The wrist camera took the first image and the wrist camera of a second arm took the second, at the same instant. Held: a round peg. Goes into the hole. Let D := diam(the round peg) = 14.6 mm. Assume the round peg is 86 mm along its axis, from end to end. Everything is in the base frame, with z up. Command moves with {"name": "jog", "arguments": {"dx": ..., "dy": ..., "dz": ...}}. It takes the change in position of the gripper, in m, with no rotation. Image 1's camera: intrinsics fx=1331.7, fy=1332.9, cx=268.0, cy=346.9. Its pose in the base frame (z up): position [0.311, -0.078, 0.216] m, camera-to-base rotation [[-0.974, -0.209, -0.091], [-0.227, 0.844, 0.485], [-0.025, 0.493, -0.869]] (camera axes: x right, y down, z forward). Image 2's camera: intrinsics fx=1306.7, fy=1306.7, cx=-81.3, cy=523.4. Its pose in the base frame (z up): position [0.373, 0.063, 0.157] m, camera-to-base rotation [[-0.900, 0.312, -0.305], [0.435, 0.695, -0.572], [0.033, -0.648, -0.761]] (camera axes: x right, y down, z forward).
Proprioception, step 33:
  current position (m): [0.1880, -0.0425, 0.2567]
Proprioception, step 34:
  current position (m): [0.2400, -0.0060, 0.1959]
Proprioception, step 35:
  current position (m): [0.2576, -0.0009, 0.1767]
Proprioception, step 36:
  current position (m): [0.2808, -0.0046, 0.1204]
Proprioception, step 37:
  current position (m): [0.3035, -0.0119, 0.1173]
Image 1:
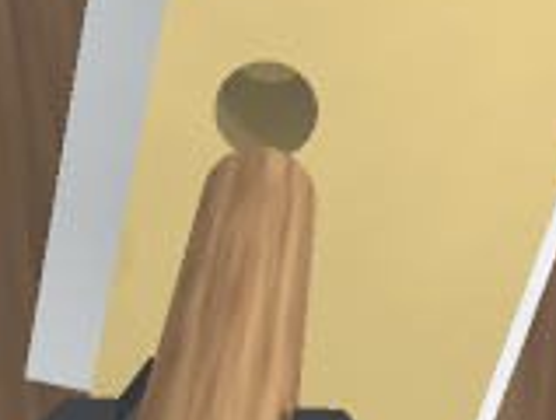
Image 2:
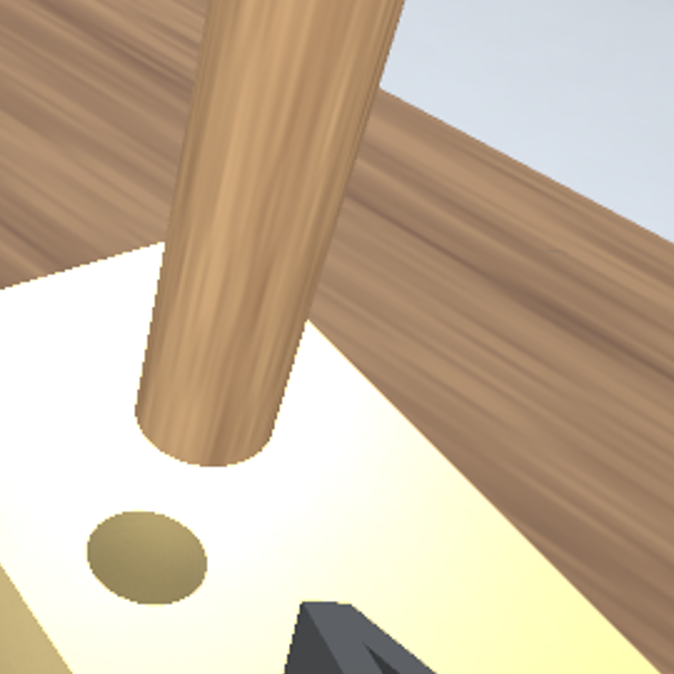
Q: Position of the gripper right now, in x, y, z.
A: [0.3035, -0.0119, 0.1173]
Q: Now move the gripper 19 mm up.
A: {"name": "jog", "arguments": {"dx": 0.0000, "dy": 0.0000, "dz": 0.0190}}
